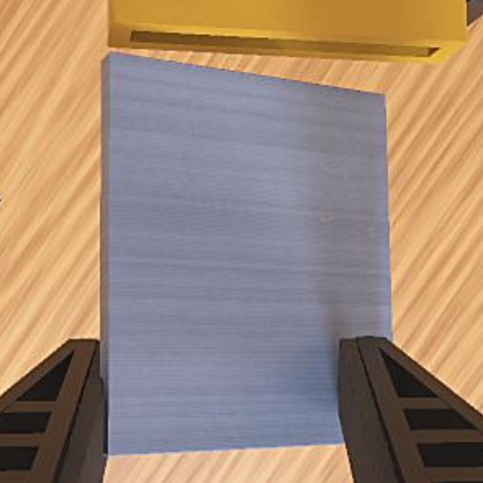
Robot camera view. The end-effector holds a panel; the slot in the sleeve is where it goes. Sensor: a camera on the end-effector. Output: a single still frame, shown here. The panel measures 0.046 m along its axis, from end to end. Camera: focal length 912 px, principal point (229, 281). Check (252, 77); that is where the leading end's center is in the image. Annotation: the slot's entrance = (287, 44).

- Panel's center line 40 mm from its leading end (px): (256, 397)
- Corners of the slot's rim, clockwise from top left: (131, 30), (441, 47), (428, 57), (129, 41)
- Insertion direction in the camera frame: [-0.01, -1.00, 0.08]
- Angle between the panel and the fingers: 61°
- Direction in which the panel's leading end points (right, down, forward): [-0.01, -0.99, 0.10]
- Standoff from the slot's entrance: 4.4 mm
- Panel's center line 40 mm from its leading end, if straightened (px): (255, 396)
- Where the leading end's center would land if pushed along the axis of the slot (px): (251, 43)
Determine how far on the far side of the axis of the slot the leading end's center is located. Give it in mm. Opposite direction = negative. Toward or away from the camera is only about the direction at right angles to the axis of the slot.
-0.7
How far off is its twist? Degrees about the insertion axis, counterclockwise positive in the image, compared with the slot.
-16
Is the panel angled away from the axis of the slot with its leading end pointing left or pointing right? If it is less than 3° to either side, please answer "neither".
neither
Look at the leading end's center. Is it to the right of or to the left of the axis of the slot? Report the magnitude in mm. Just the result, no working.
Left, 4.5 mm
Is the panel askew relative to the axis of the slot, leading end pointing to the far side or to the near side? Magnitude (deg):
Far side, 2°
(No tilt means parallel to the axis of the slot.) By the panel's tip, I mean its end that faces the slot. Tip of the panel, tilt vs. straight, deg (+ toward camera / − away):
-2°
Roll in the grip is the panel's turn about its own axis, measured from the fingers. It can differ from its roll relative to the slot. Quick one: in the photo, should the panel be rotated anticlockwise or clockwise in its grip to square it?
It should be rotated anticlockwise in its grip.
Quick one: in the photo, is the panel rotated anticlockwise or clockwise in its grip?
It's rotated clockwise in its grip.
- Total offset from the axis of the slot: 4.6 mm
